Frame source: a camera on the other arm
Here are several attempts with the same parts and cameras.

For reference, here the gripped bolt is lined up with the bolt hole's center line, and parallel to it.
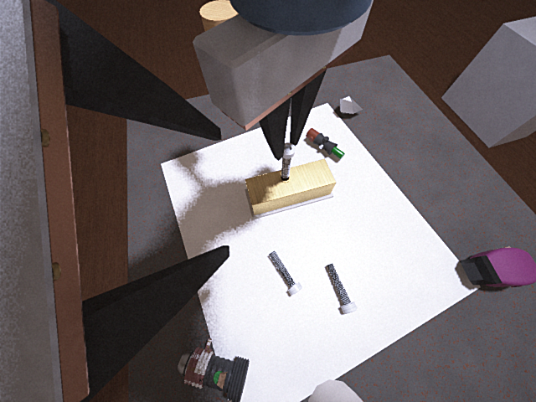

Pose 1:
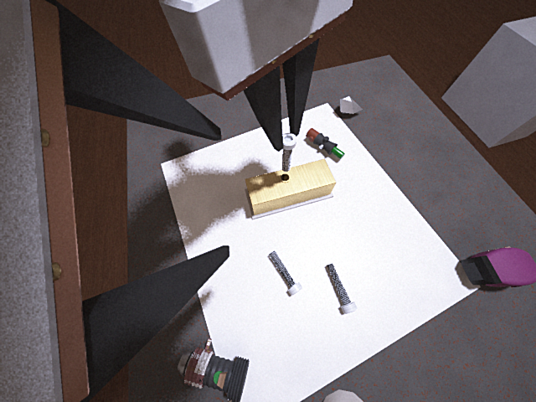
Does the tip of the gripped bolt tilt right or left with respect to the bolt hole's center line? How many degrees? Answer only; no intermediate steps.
0°

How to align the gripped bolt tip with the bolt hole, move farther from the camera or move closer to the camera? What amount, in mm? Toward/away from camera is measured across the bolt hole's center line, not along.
closer, 0.2 mm

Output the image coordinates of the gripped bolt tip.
[285, 168]

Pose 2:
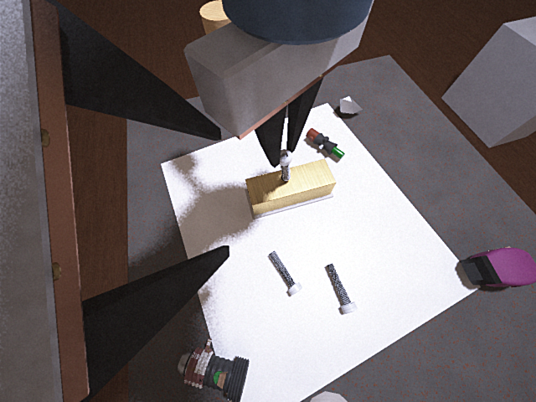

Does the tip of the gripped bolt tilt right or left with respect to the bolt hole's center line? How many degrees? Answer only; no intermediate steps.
right, 5°

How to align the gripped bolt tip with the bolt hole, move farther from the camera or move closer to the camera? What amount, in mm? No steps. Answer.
farther, 3.4 mm

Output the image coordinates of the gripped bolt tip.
[286, 177]

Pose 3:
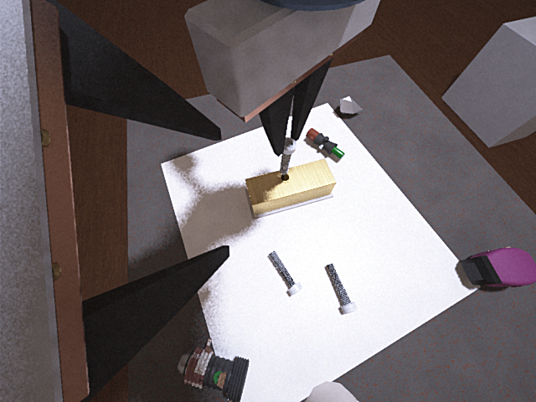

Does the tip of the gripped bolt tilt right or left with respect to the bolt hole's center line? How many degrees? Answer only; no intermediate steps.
left, 3°

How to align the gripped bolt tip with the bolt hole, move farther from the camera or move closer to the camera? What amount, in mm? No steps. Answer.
farther, 2.6 mm

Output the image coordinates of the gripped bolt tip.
[283, 171]

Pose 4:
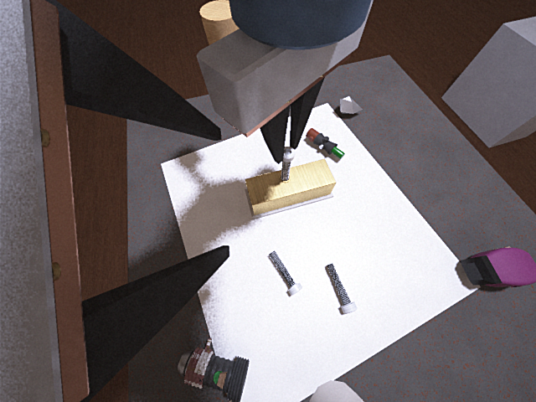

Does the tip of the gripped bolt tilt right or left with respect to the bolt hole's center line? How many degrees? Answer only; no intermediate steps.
0°

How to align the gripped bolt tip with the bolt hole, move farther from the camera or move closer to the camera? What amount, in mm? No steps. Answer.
farther, 0.2 mm

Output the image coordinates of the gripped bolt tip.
[284, 177]

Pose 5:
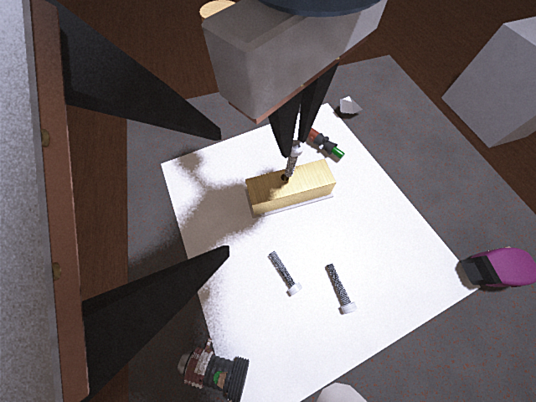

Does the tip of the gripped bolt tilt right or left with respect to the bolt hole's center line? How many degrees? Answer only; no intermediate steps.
left, 4°

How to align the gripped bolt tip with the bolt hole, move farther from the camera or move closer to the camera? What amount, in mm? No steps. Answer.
farther, 3.0 mm

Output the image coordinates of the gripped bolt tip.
[288, 173]

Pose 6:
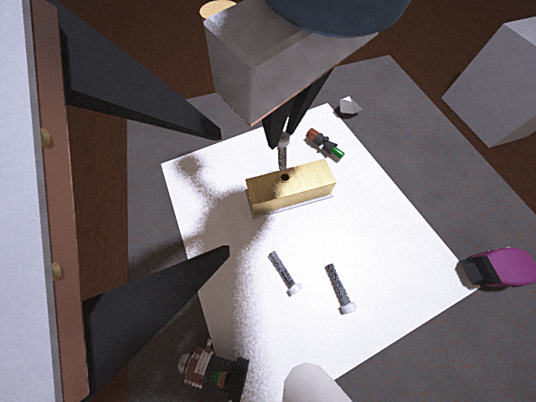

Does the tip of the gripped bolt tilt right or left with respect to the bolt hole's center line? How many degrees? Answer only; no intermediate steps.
right, 3°

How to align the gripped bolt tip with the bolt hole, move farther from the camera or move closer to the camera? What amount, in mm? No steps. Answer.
closer, 3.1 mm

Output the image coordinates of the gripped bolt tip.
[282, 167]

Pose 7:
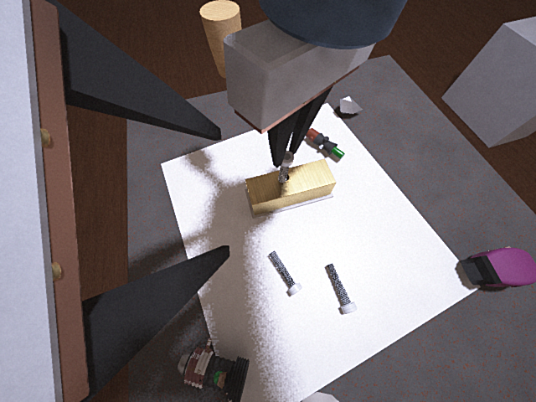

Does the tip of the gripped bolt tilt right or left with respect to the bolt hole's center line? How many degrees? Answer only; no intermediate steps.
left, 3°

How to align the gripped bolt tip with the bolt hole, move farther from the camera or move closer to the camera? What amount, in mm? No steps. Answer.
farther, 3.7 mm

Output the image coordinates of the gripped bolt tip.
[282, 179]
